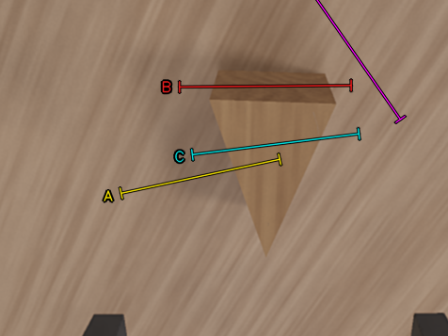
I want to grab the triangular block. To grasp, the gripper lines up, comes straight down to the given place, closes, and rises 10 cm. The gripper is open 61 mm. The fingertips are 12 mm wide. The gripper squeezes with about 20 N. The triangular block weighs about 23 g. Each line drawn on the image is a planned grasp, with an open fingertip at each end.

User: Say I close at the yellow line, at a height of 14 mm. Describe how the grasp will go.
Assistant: A finger hits the triangular block on the way in.
